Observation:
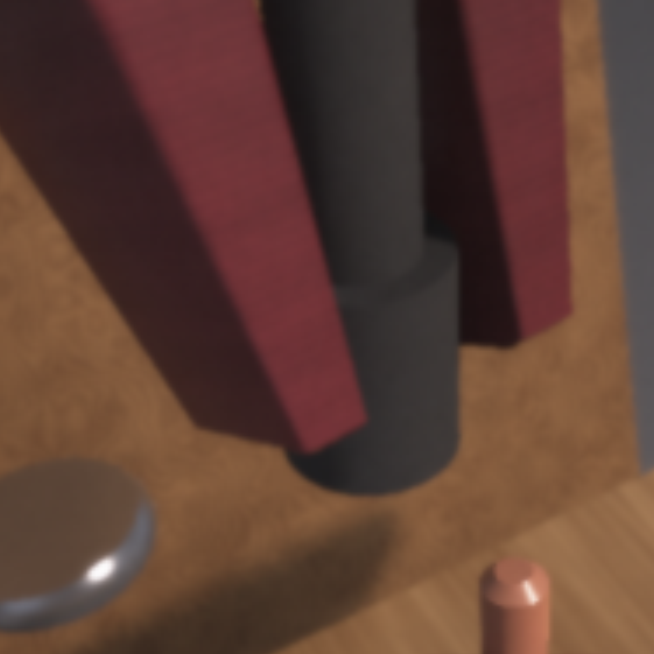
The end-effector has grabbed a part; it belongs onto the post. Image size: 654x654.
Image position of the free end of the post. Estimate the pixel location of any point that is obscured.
(513, 570)
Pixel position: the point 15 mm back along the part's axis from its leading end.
(355, 228)
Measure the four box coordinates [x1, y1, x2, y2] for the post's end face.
[494, 557, 533, 584]
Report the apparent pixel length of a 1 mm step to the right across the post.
14.1
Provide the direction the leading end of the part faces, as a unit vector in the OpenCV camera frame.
[-0.02, 0.68, 0.74]
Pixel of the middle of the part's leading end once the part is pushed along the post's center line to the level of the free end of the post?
(386, 582)
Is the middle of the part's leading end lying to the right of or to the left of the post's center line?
left
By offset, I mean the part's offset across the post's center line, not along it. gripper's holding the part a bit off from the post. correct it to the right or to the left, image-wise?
to the right
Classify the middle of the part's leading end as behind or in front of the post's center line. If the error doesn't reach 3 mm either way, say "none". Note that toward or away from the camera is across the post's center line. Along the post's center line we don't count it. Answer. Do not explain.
none
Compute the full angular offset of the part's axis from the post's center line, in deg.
2
